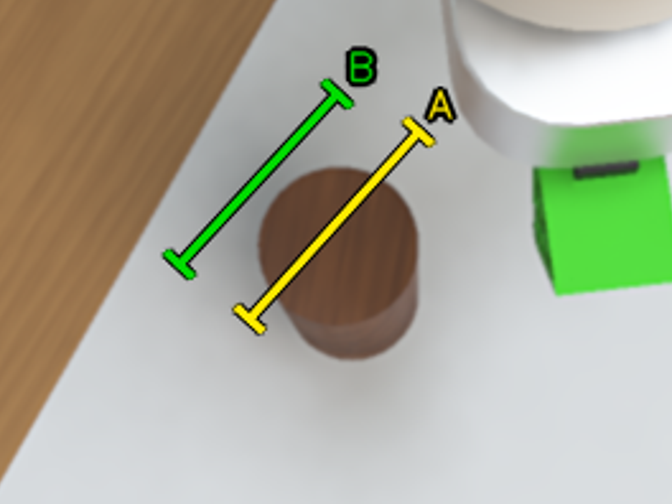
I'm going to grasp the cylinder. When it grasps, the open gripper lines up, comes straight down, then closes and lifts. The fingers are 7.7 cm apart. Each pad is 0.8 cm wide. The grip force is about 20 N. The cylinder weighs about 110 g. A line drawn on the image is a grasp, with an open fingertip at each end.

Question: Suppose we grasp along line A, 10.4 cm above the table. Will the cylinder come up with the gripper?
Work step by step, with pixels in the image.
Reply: Open fingertips: (249, 319) and (418, 131)
Way in: clear.
Between the pads: nothing. They close 0.6 cm short of it.
Answer: No
